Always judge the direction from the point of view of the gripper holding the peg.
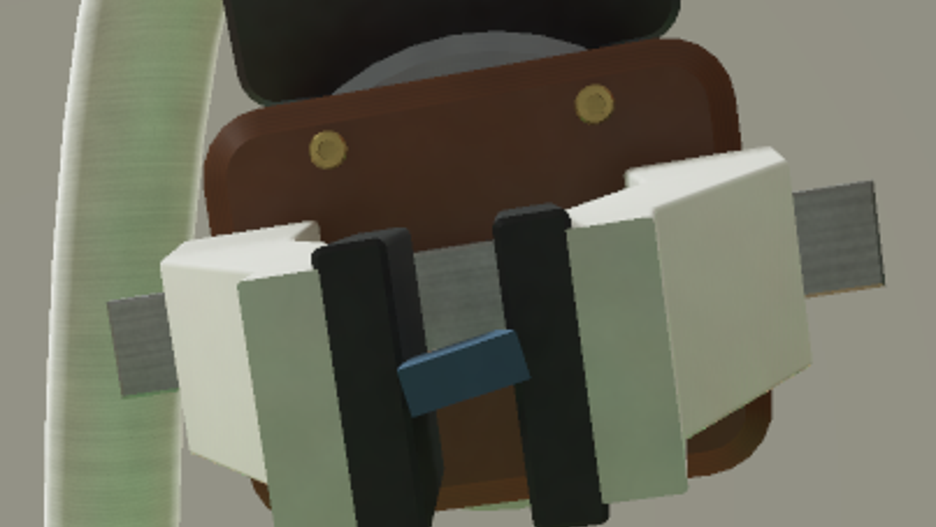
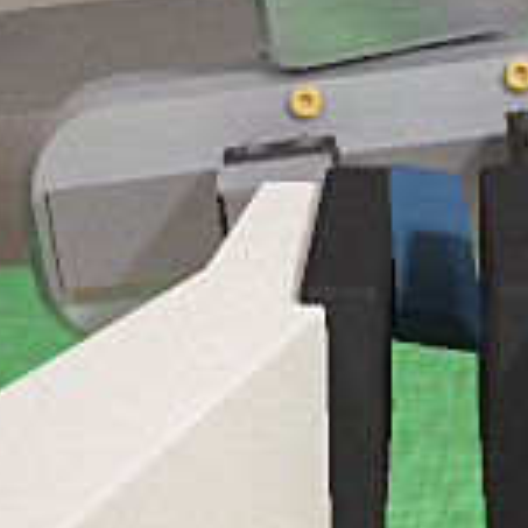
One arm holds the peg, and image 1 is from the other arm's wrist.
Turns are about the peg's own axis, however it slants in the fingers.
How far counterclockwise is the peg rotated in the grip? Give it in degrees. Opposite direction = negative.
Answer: -10

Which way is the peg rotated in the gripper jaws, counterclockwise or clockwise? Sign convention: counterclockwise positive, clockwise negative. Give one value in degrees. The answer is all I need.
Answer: -10
